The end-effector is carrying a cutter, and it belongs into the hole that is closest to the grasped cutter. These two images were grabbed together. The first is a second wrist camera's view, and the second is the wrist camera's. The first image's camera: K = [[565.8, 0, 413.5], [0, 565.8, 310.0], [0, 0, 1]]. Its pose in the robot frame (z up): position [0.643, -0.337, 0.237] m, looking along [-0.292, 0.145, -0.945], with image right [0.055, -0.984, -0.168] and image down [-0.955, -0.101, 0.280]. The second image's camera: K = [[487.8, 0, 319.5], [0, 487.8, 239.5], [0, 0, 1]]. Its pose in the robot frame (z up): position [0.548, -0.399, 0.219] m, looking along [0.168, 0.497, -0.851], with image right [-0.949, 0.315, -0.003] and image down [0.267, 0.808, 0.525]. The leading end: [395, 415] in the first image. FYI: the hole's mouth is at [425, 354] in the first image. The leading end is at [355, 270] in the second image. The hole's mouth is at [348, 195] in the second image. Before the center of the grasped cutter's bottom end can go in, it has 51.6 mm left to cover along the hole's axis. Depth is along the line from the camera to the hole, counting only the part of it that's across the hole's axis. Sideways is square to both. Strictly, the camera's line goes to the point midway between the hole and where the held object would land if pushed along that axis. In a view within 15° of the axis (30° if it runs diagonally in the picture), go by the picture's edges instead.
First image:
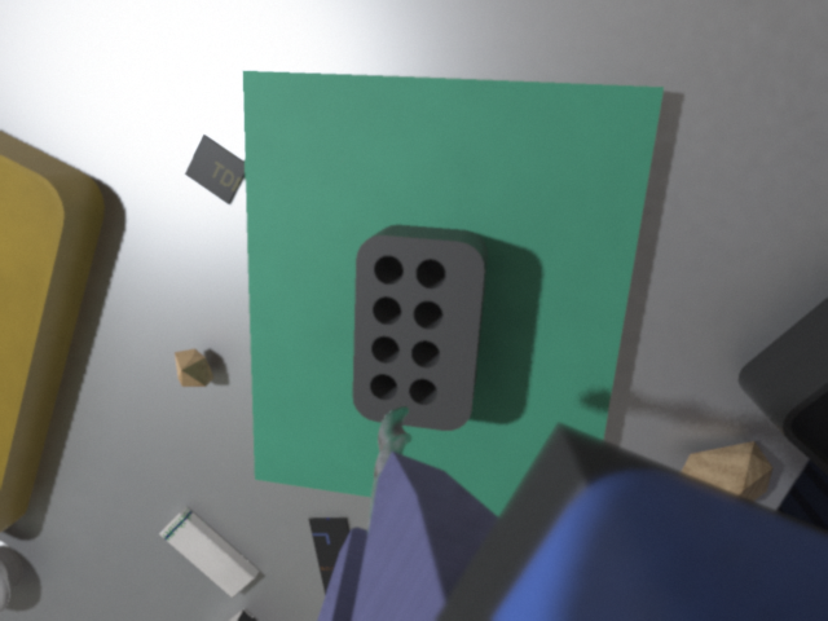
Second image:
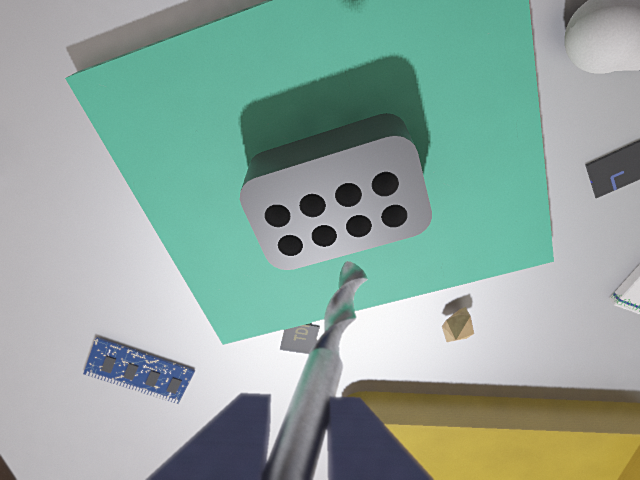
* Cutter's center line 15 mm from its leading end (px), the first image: [395, 434]
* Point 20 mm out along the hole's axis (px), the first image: [416, 375]
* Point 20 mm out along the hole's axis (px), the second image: [350, 219]
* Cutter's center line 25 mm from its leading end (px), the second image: [341, 313]
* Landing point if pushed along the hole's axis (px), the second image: [348, 197]
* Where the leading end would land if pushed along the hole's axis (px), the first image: [423, 352]
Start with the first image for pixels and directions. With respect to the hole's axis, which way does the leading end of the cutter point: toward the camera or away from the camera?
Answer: Away
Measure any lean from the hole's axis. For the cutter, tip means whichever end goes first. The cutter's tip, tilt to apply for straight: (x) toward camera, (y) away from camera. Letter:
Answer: x
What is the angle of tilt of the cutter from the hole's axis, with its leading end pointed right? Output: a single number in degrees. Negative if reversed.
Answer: -7
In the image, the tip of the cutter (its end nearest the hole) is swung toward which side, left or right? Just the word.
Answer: left
